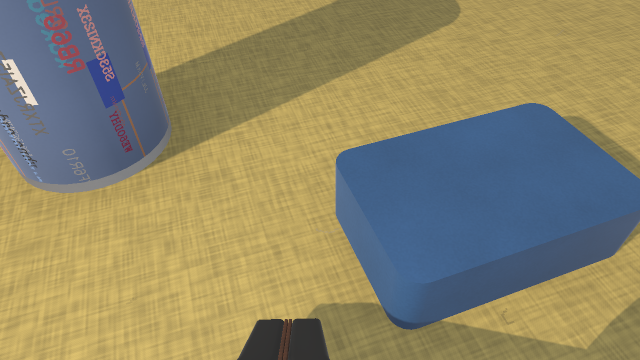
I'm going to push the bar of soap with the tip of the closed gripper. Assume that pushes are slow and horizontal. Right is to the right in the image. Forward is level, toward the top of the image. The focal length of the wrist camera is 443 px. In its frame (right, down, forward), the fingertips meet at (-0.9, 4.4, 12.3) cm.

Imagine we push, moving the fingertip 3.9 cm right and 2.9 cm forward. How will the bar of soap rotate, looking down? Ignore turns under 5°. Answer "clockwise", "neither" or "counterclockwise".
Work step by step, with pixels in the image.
The push goes from (289, 339) to (415, 253).
In the image, it goes mostly right.
The center of mass is at (478, 202). Projected to the push's height, it's at (475, 210).
The push's line passes through the center of mass.
Pushing right, through the center of mass, slides it with almost no turn.
Answer: neither
